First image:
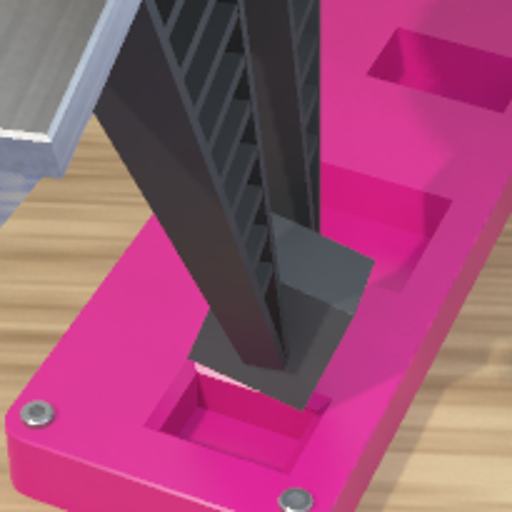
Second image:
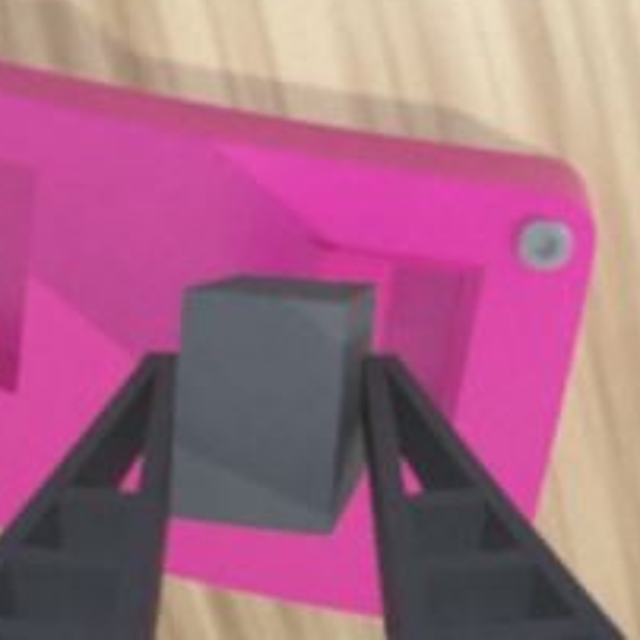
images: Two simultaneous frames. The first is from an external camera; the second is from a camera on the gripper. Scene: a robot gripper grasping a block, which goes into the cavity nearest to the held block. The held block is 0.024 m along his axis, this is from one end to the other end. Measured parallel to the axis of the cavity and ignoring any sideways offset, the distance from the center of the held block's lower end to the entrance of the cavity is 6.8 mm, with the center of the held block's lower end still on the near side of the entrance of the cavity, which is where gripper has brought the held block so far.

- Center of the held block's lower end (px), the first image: (256, 358)
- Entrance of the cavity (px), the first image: (238, 412)
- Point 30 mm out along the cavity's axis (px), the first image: (243, 275)
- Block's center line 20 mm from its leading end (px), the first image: (296, 277)
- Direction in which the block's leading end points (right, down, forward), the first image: [-0.32, 0.57, 0.76]
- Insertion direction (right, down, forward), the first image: [-0.04, 0.66, 0.75]
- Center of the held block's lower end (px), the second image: (303, 375)
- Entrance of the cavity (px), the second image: (374, 361)
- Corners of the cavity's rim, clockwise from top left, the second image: (318, 256), (463, 279), (427, 458), (289, 434)
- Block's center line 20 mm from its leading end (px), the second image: (265, 406)
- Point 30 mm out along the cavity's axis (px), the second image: (335, 501)
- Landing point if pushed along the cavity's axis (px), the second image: (313, 349)
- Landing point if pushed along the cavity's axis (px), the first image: (255, 387)

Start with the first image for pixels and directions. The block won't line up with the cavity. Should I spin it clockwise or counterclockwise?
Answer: Spin it 7° clockwise.

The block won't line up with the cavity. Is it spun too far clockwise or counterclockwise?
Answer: It's spun 7° too far counterclockwise.

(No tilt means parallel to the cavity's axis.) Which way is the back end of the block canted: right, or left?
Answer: It's canted right.

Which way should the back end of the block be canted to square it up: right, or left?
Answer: It should be canted left.

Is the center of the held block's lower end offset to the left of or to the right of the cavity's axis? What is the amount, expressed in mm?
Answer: Right, 2.6 mm

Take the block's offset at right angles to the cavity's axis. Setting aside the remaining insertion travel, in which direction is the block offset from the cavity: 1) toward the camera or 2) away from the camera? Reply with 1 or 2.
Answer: 2

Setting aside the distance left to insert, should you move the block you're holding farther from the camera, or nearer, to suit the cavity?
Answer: Nearer

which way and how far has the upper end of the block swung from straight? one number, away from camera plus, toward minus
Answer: -4°

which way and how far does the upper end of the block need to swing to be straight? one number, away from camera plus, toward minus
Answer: +4°

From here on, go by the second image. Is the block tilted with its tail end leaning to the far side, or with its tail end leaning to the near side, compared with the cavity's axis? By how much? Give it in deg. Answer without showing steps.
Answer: Near side, 16°

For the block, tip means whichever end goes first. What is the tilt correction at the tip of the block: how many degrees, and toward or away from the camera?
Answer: 16° toward the camera
